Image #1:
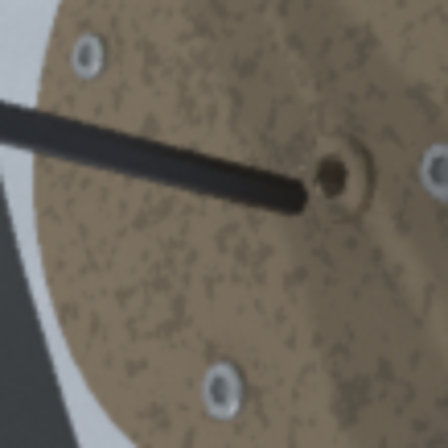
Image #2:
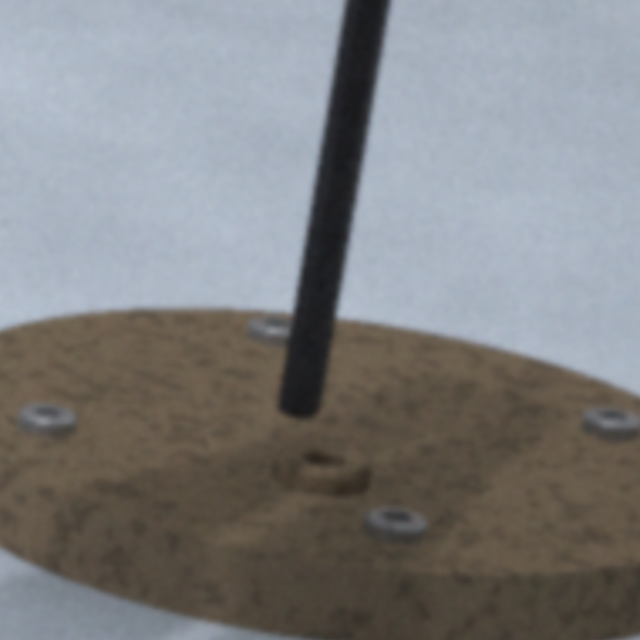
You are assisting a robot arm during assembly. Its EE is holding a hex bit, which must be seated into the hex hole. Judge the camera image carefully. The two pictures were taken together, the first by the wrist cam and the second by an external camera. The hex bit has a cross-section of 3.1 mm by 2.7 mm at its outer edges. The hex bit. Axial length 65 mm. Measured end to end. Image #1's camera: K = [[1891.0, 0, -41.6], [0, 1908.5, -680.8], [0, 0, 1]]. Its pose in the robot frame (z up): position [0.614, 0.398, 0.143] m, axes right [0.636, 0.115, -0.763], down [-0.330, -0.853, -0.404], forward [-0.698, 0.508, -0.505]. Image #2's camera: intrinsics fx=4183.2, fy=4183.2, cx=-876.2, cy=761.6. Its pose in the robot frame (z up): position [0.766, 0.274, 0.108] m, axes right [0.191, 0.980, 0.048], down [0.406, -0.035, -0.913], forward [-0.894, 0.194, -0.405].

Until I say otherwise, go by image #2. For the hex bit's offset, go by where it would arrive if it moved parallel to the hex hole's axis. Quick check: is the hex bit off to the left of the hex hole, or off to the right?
It's off to the left.
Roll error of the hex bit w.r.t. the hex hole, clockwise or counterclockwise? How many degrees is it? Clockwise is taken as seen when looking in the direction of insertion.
Can't tell exactly from this view: probably between 24.0 degrees clockwise and 8.0 degrees counterclockwise. I'd look again from closer, or from another side.
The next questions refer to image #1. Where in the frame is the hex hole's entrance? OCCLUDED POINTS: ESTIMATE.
(330, 175)
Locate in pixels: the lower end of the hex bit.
(297, 198)
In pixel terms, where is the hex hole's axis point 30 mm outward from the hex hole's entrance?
(74, 106)
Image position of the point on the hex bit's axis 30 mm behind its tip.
(33, 130)
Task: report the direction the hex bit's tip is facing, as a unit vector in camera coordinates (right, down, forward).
[0.76, 0.40, 0.50]
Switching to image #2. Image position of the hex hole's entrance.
(324, 458)
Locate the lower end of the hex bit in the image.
(297, 413)
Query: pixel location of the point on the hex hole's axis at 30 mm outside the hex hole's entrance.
(393, 61)
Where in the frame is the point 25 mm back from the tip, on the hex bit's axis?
(354, 82)
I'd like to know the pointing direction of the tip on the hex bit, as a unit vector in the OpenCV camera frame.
[-0.05, 0.91, 0.40]
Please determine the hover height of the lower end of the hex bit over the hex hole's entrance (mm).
3 mm
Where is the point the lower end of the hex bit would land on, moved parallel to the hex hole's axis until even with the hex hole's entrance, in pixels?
(290, 455)
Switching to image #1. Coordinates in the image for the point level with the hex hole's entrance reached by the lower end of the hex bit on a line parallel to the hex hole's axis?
(322, 204)
